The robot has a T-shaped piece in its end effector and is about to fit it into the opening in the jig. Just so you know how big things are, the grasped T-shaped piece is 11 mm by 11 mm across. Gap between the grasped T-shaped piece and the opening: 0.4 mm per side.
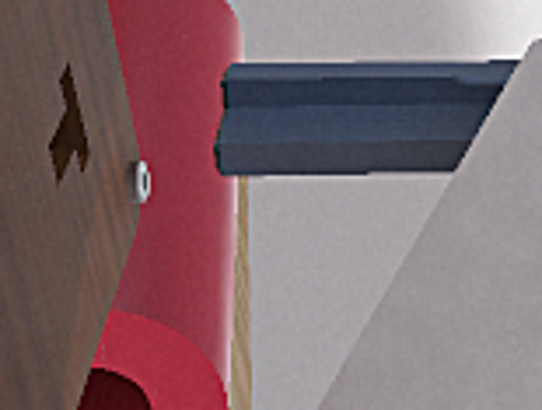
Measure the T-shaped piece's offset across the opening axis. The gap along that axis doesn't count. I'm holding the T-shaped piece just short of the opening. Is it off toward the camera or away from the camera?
It's off away from the camera.

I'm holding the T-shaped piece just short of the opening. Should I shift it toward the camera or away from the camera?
I should shift it toward the camera.

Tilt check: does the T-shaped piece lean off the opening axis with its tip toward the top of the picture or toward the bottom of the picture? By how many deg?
Up, 3.6°

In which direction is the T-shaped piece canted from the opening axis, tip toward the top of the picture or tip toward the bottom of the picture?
Up

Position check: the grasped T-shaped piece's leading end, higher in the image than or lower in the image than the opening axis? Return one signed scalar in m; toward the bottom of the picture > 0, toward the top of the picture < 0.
0.001

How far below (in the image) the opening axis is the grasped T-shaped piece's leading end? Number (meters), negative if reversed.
0.001
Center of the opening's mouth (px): (67, 136)
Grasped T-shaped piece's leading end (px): (220, 132)
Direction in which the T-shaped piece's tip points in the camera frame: [-1.00, 0.01, -0.05]
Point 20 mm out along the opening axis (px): (256, 121)
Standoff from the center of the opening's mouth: 0.015 m
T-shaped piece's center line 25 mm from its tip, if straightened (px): (451, 114)
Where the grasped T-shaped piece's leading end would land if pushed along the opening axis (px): (77, 144)
